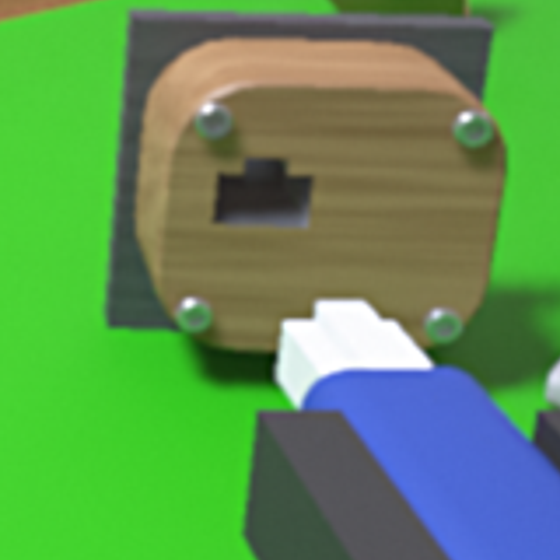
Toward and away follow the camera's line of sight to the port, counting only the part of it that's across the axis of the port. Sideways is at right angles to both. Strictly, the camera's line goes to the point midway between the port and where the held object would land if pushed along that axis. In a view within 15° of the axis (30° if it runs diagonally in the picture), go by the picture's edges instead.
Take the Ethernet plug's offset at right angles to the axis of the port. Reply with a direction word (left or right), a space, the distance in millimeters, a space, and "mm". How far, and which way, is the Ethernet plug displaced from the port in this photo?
left 1.4 mm
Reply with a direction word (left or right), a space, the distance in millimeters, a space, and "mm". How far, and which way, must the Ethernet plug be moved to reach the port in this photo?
right 1.4 mm
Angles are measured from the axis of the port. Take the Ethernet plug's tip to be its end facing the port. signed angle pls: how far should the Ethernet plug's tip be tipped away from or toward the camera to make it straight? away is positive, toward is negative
+3°
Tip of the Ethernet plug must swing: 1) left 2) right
2
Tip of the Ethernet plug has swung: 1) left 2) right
1
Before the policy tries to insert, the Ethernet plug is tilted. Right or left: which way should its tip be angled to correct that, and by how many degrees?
Right, 5 degrees
